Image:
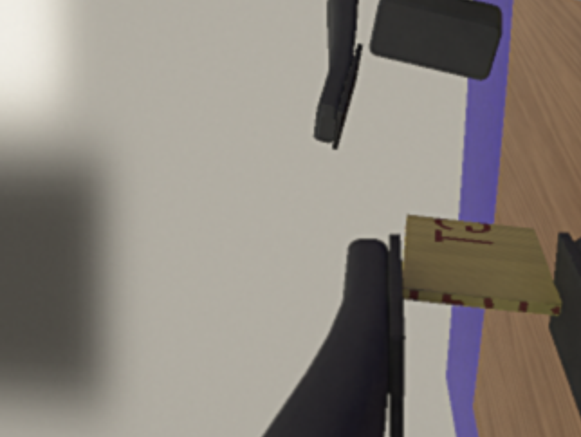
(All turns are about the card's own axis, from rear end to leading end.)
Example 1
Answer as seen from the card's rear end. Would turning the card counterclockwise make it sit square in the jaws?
yes

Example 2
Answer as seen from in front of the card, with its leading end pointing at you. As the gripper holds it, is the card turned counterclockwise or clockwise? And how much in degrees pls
6.3° counterclockwise

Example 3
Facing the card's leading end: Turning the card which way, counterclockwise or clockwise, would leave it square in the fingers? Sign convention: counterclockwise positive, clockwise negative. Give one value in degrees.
-6.3

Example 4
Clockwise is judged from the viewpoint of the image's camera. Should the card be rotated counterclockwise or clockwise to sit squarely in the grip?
counterclockwise
